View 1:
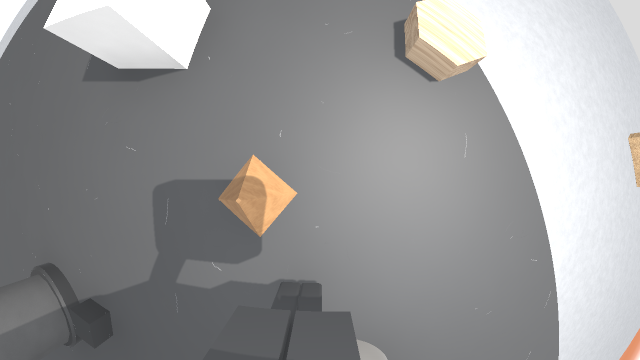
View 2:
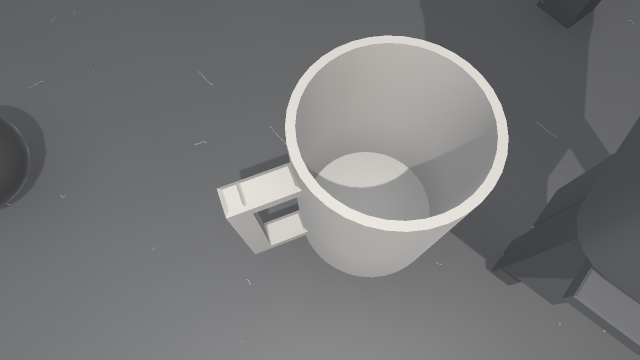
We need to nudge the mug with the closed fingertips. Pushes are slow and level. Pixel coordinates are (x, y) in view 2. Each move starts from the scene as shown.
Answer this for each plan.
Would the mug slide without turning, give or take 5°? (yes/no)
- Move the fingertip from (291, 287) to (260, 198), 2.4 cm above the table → no
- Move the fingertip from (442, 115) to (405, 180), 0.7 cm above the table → no
